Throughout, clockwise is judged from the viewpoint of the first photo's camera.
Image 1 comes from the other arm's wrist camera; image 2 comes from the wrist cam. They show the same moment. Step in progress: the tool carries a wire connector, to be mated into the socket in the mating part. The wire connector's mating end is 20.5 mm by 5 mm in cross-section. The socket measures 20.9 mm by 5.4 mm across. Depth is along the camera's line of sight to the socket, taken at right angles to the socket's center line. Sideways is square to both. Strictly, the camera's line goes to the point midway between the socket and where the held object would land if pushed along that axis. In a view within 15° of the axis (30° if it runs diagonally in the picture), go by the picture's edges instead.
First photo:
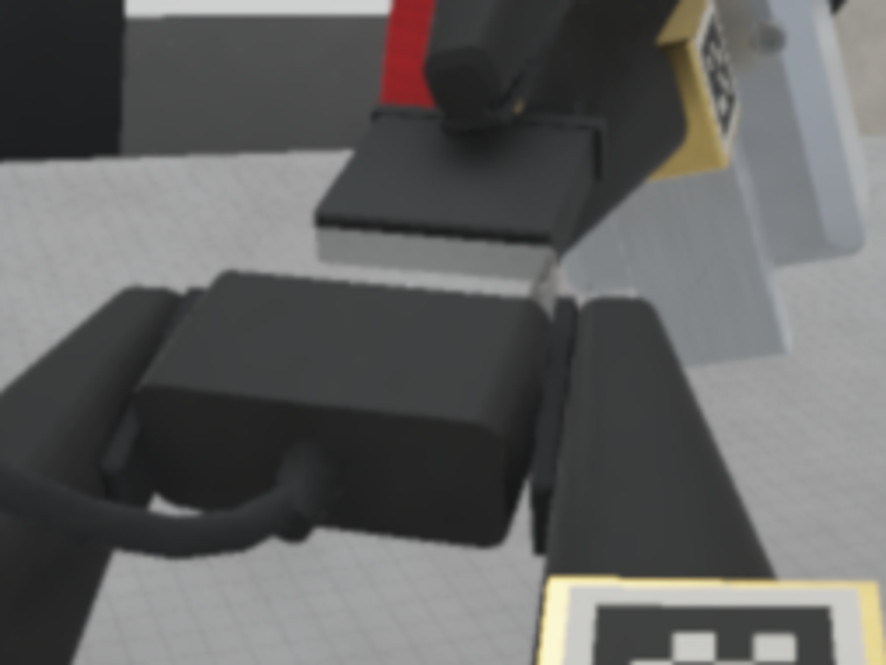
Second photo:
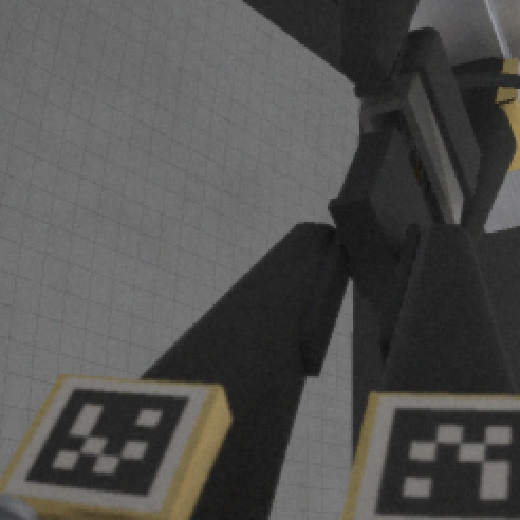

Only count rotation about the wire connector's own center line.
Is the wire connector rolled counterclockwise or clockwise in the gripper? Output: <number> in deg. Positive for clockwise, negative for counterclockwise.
15
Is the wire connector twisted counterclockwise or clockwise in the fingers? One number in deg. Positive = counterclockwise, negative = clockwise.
-15
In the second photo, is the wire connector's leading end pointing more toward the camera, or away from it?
Away
